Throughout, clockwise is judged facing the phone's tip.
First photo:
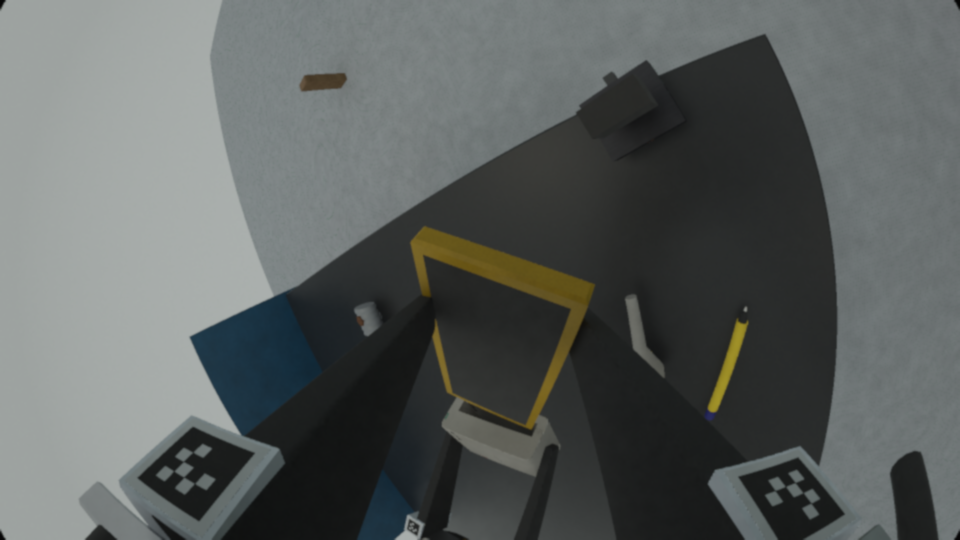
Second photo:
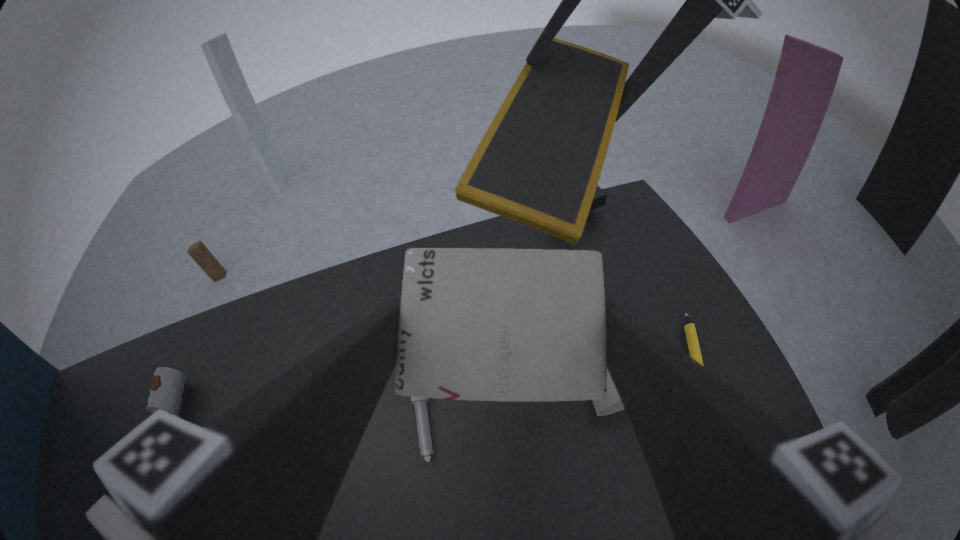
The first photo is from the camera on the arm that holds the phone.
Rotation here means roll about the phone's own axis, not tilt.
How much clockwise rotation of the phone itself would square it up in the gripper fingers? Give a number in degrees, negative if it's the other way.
22

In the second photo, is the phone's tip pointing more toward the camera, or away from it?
Toward
